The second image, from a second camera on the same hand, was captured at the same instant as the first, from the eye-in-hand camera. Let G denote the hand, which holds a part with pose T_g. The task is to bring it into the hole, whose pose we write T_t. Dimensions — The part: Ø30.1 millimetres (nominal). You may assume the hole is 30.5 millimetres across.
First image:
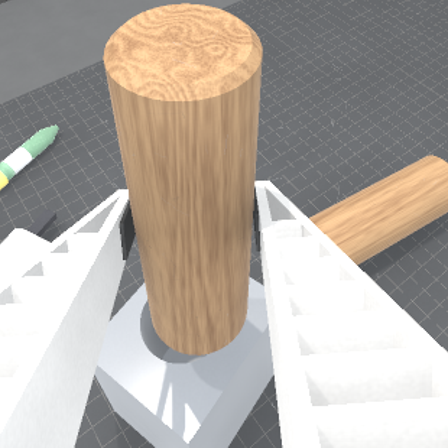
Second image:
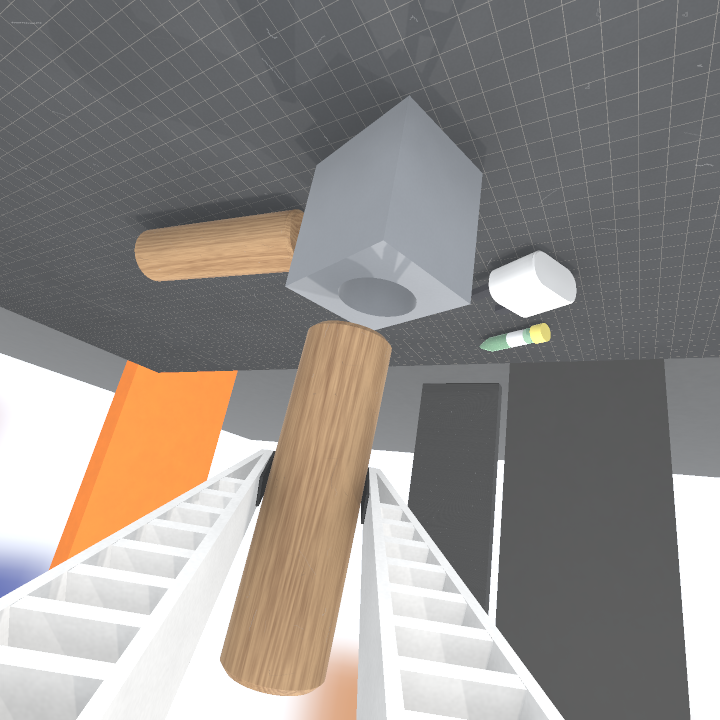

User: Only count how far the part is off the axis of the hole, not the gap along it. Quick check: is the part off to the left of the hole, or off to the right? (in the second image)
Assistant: It's off to the left.
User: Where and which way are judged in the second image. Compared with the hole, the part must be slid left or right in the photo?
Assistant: Right
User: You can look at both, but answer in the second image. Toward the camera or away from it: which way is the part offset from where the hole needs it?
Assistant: Toward
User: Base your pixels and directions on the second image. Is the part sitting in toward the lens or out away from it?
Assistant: in
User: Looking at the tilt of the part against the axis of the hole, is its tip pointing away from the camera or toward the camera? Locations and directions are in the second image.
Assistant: toward
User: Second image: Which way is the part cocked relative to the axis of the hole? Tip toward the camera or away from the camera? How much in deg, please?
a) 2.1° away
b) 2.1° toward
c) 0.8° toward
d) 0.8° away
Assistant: b
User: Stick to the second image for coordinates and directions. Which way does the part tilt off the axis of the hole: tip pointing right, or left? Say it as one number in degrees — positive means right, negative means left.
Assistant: 2.3
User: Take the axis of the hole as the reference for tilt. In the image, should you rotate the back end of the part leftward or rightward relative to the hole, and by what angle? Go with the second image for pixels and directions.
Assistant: Rightward, 2.3°
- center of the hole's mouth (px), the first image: (183, 318)
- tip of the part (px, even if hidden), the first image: (199, 309)
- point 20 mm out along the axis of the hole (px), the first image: (178, 290)
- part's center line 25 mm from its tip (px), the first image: (197, 266)
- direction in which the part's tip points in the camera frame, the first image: [-0.03, 0.75, 0.66]
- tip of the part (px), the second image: (350, 336)
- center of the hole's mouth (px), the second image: (377, 298)
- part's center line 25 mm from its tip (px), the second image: (334, 404)
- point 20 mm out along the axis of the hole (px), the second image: (368, 346)
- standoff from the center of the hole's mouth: 20.1 mm
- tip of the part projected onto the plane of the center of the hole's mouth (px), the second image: (360, 287)
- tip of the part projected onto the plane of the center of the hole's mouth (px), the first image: (203, 335)
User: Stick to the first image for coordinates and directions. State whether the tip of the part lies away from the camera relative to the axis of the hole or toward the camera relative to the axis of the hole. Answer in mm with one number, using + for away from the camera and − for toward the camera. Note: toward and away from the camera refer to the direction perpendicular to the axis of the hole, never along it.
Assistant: -7.8
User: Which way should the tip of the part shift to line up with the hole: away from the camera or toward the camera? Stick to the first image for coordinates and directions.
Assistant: away
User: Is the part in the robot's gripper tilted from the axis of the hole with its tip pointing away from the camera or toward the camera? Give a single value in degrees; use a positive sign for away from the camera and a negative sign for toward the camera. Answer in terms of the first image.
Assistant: -1.6
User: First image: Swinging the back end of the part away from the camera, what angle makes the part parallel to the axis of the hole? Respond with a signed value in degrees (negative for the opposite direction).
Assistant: -1.6
